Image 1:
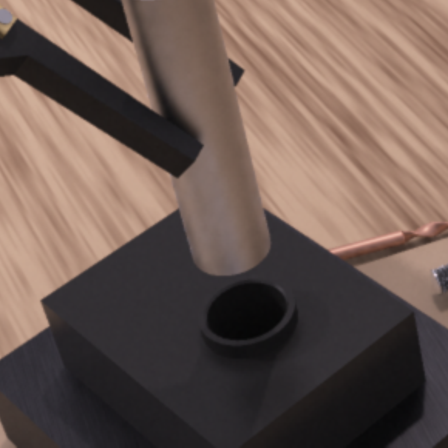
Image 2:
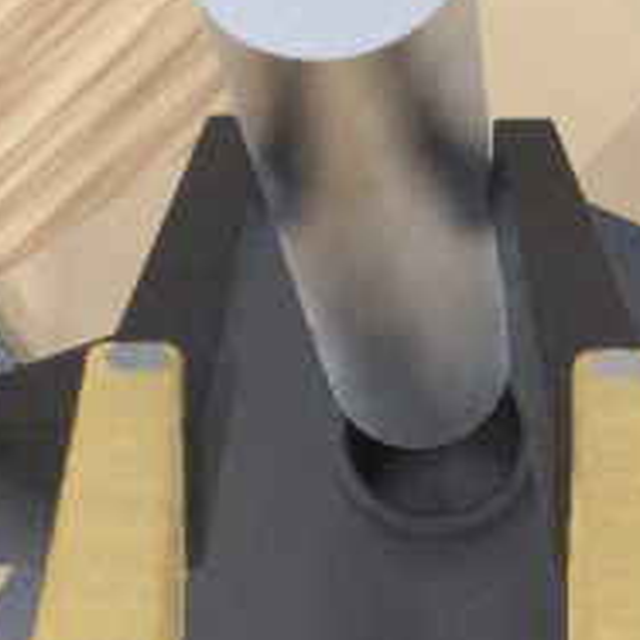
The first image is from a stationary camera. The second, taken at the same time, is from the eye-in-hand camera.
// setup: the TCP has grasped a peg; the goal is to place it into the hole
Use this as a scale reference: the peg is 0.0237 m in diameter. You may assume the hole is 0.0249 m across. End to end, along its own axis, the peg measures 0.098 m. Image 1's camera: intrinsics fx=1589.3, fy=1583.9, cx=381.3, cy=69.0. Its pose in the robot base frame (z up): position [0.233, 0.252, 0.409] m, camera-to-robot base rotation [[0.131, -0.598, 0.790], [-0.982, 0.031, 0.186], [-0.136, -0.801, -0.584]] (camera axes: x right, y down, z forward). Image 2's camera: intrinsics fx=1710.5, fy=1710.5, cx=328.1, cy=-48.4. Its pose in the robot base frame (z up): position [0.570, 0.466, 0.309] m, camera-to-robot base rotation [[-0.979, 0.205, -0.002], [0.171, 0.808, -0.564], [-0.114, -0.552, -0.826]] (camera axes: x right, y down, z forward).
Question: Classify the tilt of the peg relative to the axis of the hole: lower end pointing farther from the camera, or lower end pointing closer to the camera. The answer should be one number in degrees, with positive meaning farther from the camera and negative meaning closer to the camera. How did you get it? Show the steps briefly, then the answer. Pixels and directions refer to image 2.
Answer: If it were straight, the peg would be seen about 21° from end-on
It's seen about 21° from end-on
Its upper end leans 21 - 21 = 0°
=> 0

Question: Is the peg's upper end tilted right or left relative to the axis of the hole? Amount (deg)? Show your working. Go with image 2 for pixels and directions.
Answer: Lower end at (417,358)
50 mm back along its center line: (381,188)
If it were straight, that would be at (384,188)
The difference has a component of 2.8 px left
At about 9.5 px/mm, that's 2.8 / 9.5 = 0.3 mm
Its upper end leans asin(0.3 / 50) = 0° that way
=> 0°
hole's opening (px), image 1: (246,309)
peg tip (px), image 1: (231,248)
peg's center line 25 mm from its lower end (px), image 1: (215,184)
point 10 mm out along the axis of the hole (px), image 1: (240,285)
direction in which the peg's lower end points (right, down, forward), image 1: [0.13, 0.80, 0.58]
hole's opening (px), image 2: (432,423)
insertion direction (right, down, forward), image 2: [0.11, 0.55, 0.83]
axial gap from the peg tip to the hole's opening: 25.4 mm
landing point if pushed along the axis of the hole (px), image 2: (430,421)
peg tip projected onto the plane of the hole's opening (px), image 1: (247,308)
